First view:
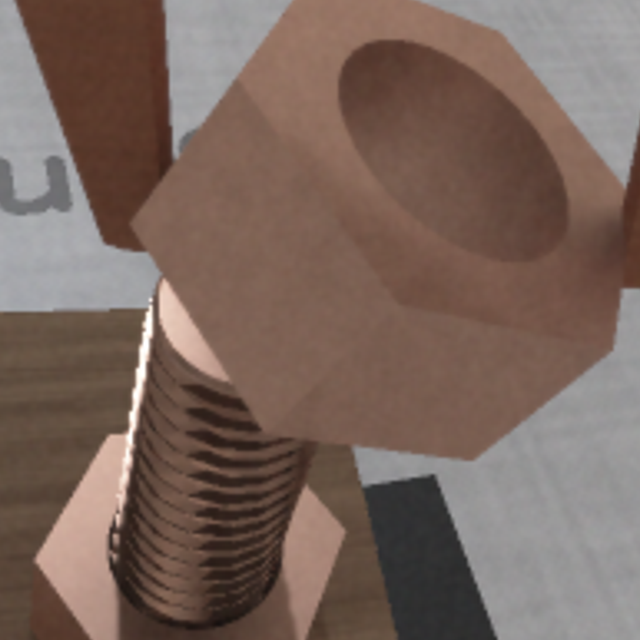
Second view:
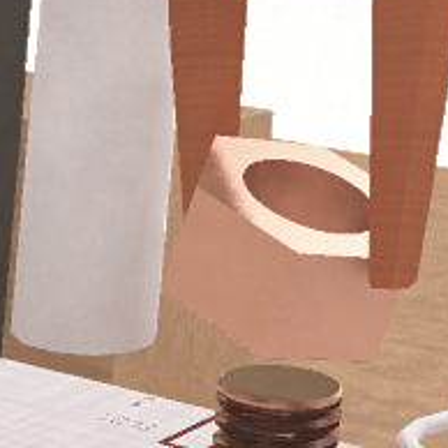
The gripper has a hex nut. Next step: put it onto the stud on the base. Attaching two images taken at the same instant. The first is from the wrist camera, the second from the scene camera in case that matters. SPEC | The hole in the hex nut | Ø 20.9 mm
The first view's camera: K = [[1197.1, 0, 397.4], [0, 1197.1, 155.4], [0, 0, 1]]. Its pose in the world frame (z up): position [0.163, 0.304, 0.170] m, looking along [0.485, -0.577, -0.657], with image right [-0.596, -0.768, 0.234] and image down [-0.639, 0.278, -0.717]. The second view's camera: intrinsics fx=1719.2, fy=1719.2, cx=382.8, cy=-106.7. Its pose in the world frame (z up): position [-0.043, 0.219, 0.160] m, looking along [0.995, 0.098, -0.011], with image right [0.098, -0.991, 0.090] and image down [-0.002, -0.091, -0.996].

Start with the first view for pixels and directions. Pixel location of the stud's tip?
(255, 308)
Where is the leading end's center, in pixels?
(338, 272)
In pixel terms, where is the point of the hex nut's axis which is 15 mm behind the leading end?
(442, 161)
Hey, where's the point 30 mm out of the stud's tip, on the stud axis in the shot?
(314, 65)
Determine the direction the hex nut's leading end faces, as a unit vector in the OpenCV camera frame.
[-0.55, 0.61, 0.57]
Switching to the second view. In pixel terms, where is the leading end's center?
(274, 295)
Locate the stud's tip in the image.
(281, 382)
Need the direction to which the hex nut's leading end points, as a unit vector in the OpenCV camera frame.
[-0.33, 0.91, 0.25]
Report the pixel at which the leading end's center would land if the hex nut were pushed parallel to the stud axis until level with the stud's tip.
(265, 400)
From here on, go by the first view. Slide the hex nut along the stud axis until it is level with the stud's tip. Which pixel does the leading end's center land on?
(303, 384)
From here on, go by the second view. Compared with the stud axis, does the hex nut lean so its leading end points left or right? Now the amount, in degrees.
left, 13°
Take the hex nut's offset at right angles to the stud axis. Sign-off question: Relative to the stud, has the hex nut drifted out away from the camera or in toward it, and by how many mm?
In toward the camera, 9.2 mm
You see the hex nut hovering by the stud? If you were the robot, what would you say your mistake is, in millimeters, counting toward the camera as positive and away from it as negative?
+9.2 mm
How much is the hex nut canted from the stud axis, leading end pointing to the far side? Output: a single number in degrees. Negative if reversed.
15
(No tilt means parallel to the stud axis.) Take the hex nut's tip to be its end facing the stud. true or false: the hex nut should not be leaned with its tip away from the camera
true
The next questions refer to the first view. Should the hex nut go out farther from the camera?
Yes
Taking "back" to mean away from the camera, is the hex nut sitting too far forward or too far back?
too far forward
